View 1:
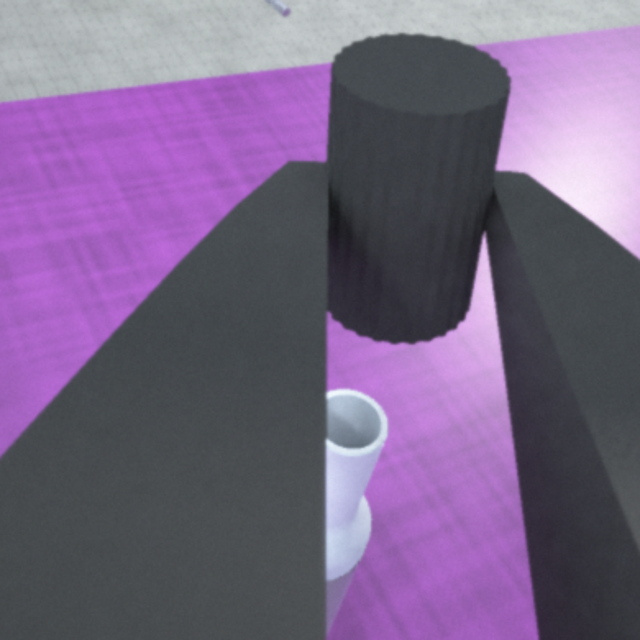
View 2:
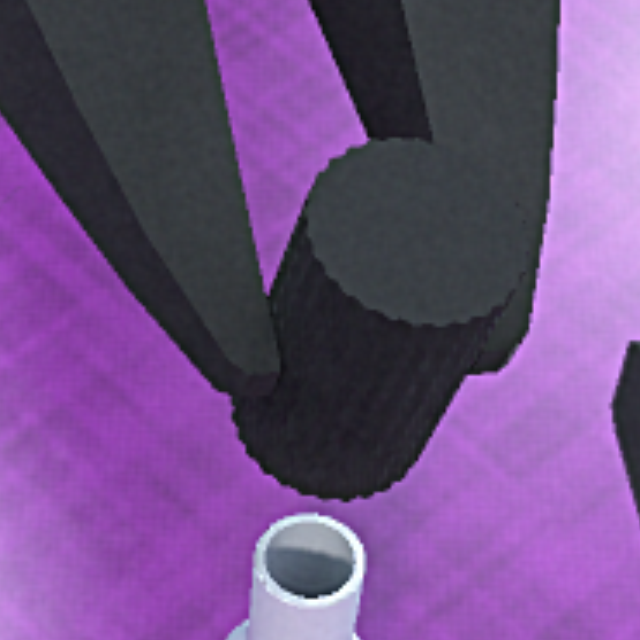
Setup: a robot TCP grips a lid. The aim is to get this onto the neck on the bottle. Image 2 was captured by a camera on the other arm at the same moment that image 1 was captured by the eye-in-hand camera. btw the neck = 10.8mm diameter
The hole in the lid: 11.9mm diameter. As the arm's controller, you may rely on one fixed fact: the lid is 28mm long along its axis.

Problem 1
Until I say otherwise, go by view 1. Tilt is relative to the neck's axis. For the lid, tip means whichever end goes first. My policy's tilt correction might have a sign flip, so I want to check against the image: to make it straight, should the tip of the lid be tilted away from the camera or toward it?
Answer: The tip should be tilted away from the camera.
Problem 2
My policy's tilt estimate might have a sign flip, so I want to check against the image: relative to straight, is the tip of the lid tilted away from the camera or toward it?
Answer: The tip is tilted toward the camera.
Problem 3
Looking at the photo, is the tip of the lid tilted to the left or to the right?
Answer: To the right.
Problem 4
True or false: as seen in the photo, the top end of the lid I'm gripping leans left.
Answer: True
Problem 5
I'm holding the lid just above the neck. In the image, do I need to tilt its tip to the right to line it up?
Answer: No
